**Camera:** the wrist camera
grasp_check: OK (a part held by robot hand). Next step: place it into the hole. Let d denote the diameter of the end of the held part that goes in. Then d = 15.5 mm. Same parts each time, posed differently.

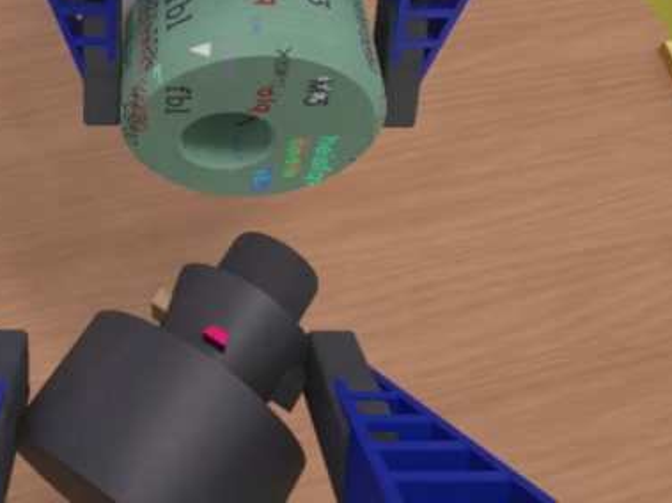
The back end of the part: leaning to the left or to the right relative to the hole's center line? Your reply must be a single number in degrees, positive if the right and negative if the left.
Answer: -35

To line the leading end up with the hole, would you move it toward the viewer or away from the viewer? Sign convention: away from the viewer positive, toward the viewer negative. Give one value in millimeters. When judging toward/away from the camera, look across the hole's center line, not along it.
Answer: 8

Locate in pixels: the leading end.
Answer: [277, 262]

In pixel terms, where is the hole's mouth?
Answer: [227, 142]

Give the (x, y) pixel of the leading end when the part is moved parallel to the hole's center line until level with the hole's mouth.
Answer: [262, 115]

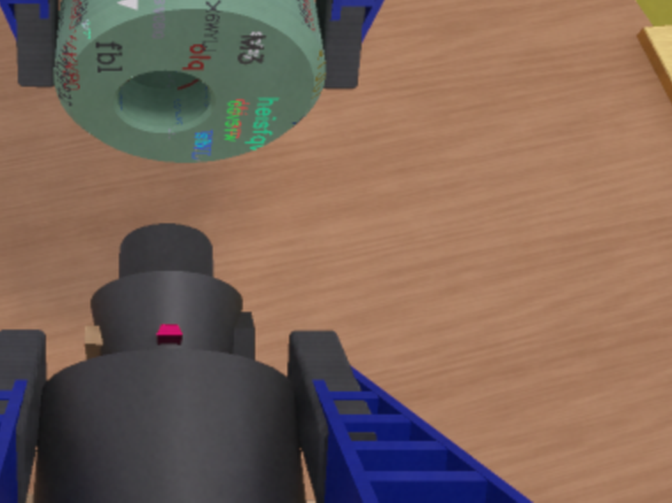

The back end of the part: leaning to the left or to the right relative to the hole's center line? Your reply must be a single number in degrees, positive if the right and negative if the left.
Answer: 0

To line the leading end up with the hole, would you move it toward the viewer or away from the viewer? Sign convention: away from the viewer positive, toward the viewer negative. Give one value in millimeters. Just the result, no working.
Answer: 0

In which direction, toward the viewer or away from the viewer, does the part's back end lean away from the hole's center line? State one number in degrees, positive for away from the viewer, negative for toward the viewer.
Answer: 0

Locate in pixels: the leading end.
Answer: [166, 245]

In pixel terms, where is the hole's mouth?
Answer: [164, 103]

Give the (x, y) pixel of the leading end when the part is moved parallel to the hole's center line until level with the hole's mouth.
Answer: [164, 103]

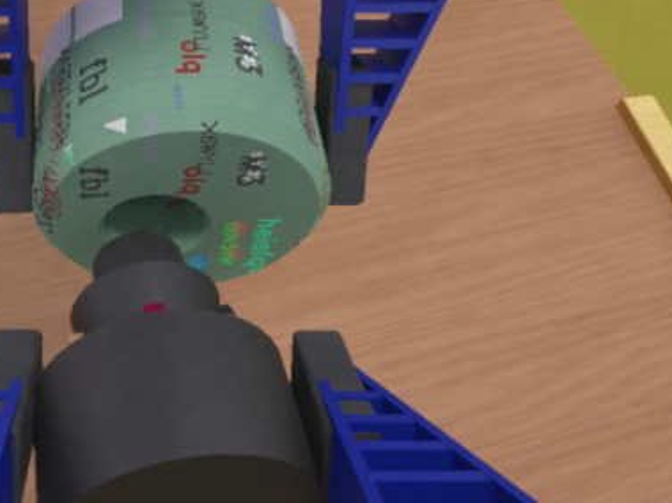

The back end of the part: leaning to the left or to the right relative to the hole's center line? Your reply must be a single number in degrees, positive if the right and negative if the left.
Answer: 6

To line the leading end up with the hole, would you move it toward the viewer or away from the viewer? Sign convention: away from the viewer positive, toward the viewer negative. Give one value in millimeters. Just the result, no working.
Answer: -3

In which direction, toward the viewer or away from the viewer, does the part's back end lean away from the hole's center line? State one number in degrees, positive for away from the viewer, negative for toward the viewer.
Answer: -10

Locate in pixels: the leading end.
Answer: [136, 261]

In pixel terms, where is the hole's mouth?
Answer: [154, 228]

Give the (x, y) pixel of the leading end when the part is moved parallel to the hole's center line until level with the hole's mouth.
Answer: [136, 240]

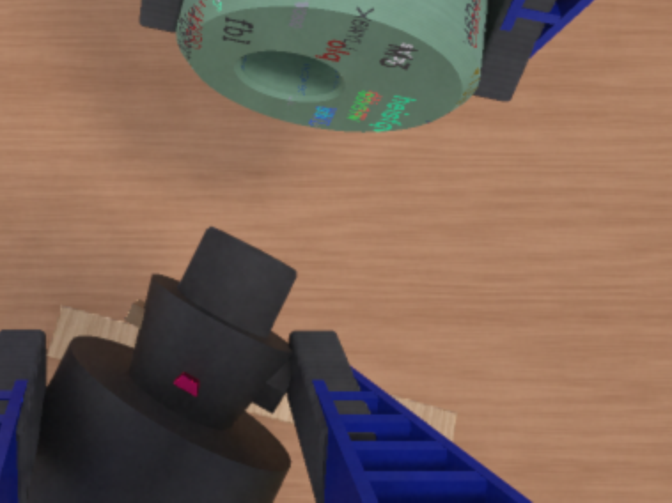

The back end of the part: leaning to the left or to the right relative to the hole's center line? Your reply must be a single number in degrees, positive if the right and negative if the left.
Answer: -15

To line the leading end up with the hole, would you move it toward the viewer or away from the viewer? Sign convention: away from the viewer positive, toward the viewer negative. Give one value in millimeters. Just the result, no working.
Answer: 4

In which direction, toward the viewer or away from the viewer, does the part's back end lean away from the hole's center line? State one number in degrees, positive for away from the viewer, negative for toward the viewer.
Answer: 16

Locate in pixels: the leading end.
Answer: [253, 248]

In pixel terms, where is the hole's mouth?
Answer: [289, 77]

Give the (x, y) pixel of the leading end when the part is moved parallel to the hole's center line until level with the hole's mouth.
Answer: [289, 66]

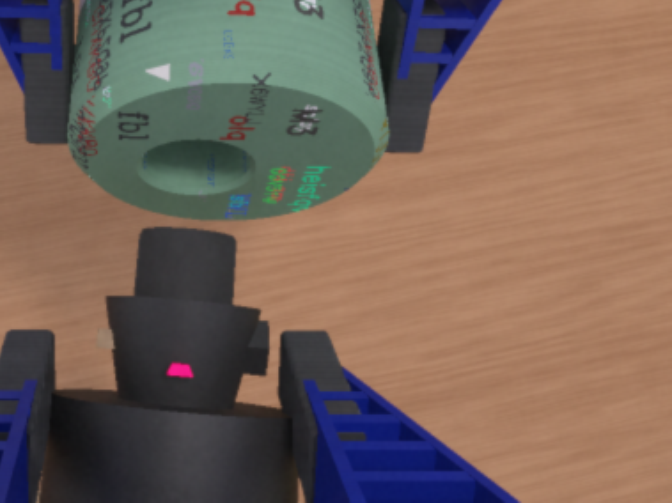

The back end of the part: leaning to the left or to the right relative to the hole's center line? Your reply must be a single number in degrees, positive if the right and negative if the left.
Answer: -4

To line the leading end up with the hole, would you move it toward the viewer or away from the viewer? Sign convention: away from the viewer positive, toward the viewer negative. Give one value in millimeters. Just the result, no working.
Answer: -3

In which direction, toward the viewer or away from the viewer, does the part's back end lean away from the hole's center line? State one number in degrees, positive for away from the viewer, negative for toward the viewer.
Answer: 16

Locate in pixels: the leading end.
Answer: [188, 234]

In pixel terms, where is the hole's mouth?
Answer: [196, 168]

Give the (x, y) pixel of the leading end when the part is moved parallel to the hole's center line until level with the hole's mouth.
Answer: [188, 178]

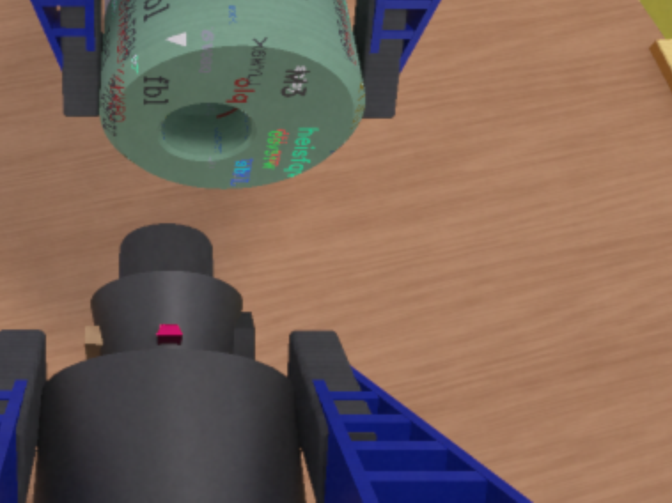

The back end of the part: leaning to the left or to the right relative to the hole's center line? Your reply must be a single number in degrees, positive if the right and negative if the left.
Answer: 0

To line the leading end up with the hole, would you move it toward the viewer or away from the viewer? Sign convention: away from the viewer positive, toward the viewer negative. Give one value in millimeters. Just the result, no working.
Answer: 7

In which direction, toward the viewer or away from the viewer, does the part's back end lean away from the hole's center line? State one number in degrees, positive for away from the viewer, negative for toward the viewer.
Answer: 0

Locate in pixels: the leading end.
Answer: [166, 245]

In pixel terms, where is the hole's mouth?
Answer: [206, 133]

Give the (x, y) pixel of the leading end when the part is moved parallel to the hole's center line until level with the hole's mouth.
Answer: [164, 112]

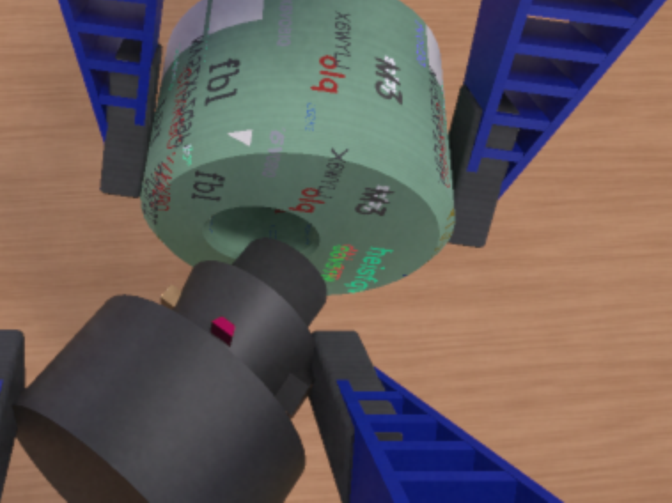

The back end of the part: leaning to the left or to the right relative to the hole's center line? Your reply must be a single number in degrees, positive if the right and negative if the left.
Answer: -30

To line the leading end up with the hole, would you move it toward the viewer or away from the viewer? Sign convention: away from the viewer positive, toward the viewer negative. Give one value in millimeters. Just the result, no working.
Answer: -3

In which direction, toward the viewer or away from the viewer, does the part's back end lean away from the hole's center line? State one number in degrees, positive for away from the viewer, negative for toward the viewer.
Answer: -7

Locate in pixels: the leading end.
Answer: [287, 271]

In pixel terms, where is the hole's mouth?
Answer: [260, 236]

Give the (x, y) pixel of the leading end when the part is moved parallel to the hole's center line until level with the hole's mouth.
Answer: [289, 247]

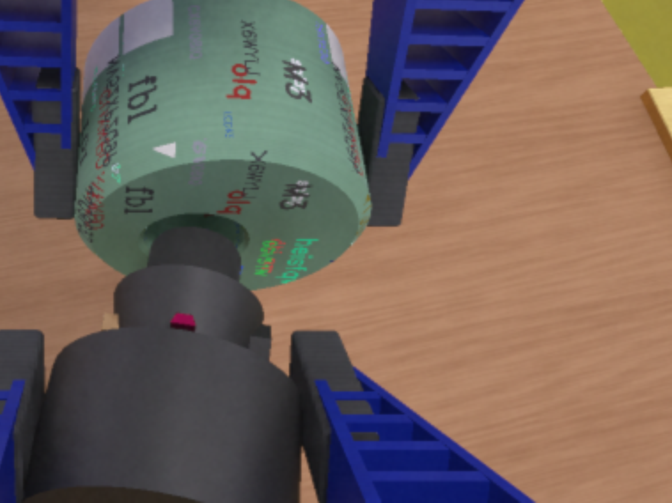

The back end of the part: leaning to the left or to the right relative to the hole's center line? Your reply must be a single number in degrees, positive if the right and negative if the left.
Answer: -9

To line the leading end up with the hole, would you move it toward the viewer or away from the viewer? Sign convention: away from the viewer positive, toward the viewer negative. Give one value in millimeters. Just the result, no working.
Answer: 2

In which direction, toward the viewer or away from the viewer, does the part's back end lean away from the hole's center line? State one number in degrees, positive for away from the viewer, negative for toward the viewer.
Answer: -7

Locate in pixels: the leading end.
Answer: [195, 253]

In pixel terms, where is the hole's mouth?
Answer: [193, 241]

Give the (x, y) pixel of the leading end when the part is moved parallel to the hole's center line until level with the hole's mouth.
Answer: [195, 234]
